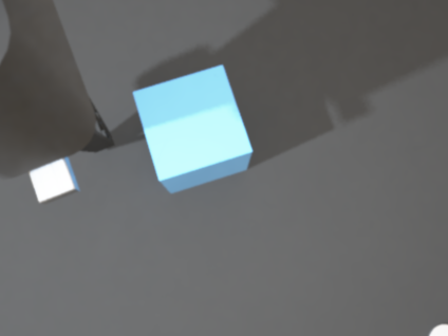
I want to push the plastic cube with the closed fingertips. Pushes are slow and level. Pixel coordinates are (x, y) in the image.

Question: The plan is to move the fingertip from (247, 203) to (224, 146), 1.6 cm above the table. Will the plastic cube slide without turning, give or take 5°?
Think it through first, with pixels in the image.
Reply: In the image, it goes mostly up.
The center of mass is at (194, 134). Projected to the push's height, it's at (195, 138).
The push's line passes right of the center of mass.
Pushing up, right of the center of mass, turns it counterclockwise.
Answer: No
